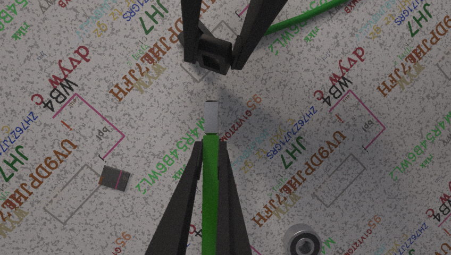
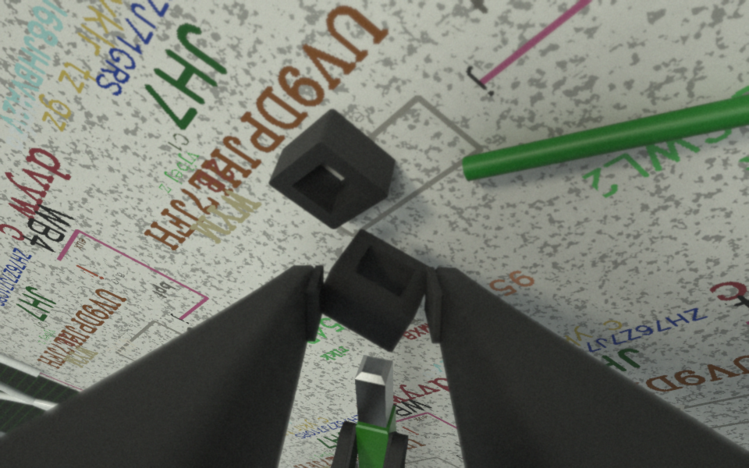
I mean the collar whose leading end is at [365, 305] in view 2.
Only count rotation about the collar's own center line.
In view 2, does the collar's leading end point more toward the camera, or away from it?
Away
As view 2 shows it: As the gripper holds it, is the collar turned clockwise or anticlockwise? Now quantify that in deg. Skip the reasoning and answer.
Clockwise, 19°
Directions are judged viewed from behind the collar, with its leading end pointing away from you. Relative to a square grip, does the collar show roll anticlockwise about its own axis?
No
